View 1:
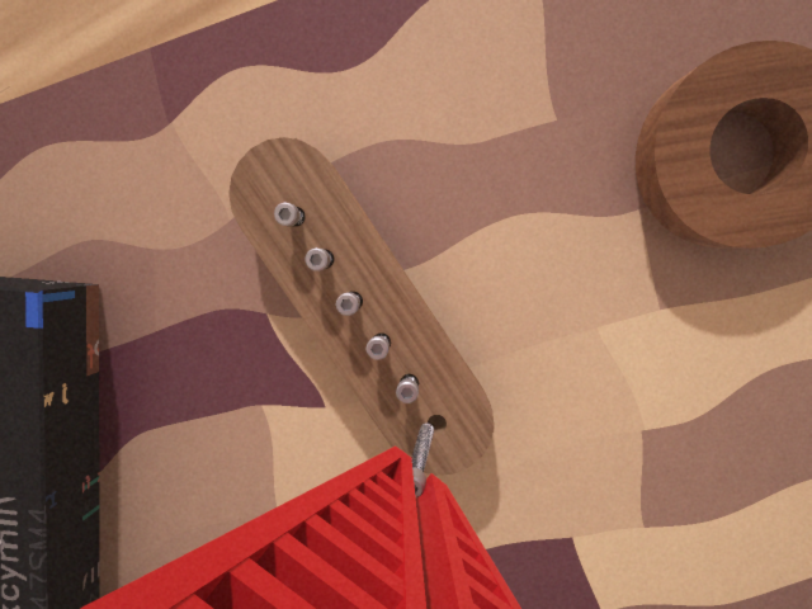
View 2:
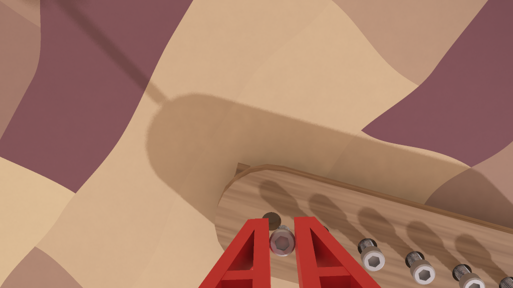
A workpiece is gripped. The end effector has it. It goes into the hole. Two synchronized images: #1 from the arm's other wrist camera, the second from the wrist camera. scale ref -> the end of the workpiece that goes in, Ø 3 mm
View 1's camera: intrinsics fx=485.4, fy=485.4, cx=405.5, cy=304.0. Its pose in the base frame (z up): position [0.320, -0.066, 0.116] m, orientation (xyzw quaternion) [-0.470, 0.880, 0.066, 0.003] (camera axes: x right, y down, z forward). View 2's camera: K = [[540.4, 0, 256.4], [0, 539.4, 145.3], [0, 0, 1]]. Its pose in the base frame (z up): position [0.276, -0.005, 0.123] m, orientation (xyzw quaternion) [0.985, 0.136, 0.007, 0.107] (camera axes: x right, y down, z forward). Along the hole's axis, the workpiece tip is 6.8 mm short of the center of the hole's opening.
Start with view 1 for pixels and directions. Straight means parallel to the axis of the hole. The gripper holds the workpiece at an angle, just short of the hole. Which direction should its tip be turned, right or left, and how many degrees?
Left, 7 degrees
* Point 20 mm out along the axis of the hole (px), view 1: (436, 462)
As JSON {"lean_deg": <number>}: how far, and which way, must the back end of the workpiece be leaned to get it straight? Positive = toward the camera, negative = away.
{"lean_deg": 14}
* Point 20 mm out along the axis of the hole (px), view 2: (272, 259)
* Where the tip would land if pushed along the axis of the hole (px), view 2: (282, 220)
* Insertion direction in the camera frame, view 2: [0.02, -0.21, 0.98]
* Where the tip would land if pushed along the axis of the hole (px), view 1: (428, 417)
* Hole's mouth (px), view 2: (271, 221)
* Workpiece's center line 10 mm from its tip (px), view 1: (419, 458)
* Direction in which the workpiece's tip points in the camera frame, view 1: [0.20, -0.34, 0.92]
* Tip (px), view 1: (427, 428)
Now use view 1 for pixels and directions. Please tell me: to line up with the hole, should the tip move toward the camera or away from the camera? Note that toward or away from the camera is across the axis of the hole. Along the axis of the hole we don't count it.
Away
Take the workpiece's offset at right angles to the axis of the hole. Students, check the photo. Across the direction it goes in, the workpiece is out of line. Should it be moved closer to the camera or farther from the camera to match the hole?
Farther
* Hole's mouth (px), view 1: (436, 423)
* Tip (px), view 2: (283, 232)
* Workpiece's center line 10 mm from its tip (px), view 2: (282, 237)
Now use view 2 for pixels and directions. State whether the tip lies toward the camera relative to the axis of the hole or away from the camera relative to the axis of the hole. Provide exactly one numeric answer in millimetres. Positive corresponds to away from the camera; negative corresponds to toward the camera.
-0.1
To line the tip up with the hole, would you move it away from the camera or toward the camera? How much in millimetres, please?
0.1 mm away
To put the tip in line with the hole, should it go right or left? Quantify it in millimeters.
2.4 mm left
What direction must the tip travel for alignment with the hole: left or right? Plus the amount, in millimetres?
2.4 mm left
